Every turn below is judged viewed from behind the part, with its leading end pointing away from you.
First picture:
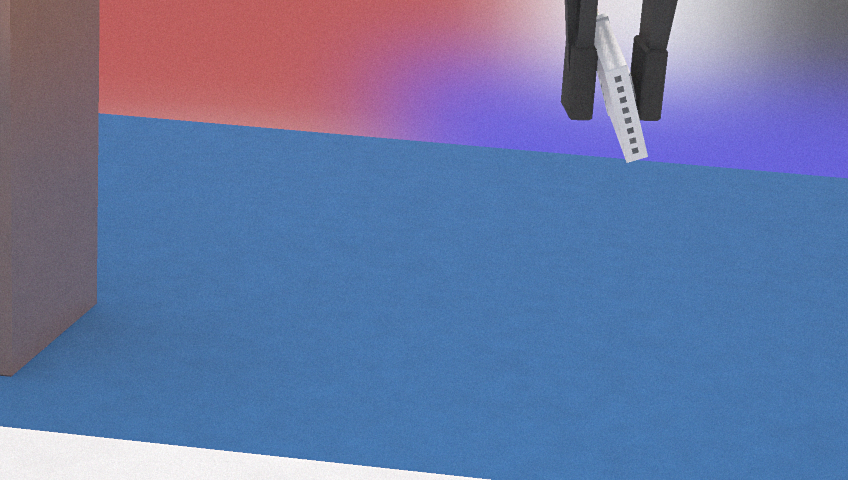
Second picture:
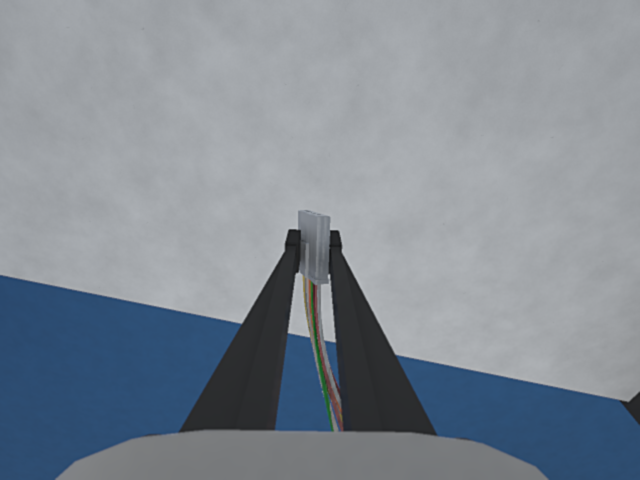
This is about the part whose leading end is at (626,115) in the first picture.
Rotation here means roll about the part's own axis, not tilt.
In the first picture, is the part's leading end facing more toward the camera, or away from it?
toward
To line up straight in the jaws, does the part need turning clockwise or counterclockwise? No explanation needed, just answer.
counterclockwise
